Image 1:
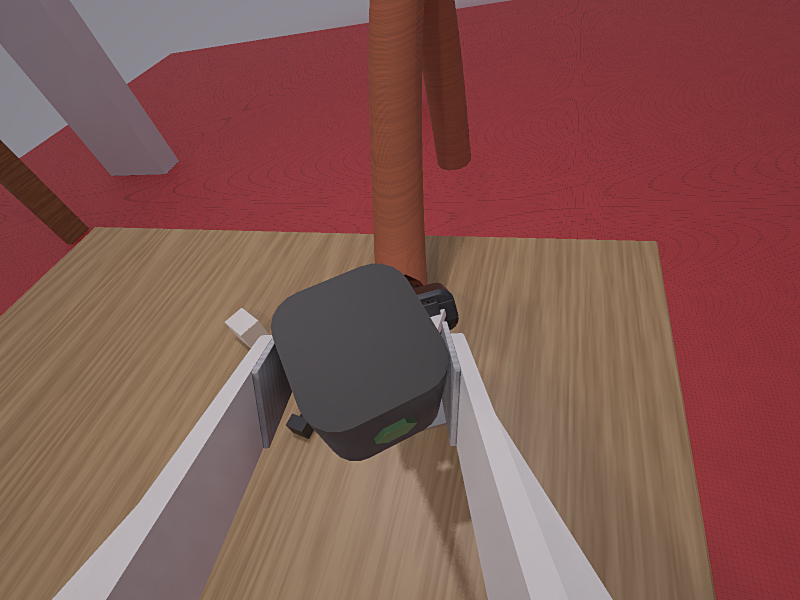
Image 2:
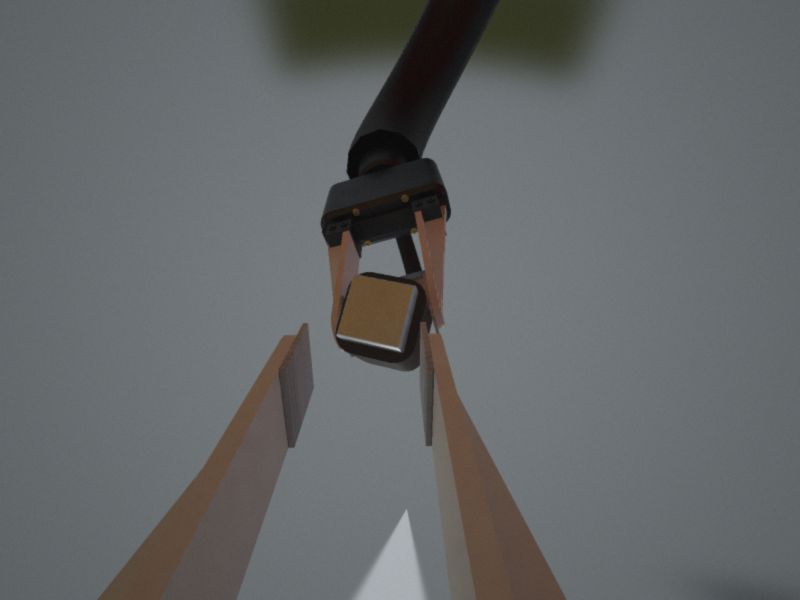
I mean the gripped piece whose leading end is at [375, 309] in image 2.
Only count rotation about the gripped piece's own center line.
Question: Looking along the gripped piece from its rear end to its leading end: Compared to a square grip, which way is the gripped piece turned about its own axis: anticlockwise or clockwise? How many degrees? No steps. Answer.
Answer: anticlockwise, 25 degrees

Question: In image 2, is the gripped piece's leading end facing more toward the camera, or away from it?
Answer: toward

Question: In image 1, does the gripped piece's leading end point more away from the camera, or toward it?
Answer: away
